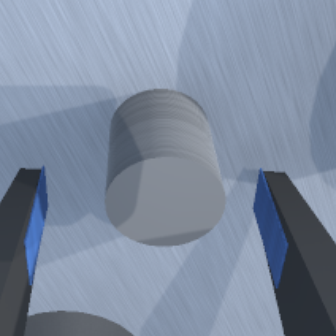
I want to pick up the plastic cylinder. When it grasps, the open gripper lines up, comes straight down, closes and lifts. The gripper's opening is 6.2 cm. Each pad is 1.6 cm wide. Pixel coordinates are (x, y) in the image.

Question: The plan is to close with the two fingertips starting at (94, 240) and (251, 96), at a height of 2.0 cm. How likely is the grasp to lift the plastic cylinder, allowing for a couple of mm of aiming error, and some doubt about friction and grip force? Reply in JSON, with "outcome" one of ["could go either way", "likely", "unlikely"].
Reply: {"outcome": "likely"}
